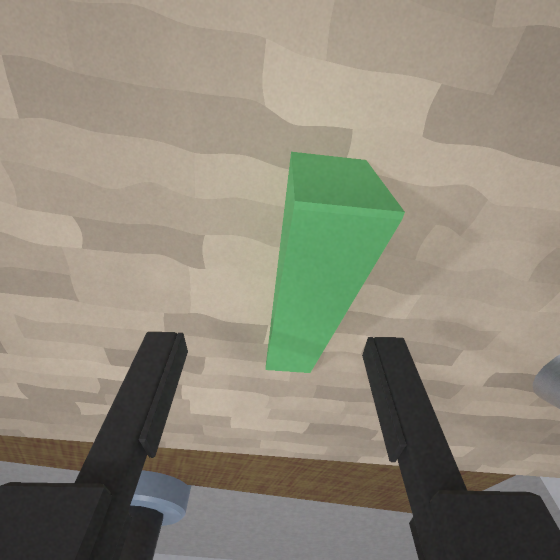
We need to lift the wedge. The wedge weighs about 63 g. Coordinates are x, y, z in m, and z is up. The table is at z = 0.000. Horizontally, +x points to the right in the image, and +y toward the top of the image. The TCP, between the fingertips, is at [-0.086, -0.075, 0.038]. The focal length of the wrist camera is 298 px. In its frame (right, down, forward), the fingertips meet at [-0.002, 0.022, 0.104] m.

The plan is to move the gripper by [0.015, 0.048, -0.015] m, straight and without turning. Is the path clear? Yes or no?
Yes

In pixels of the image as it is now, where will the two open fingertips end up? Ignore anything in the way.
[220, 189] and [435, 195]
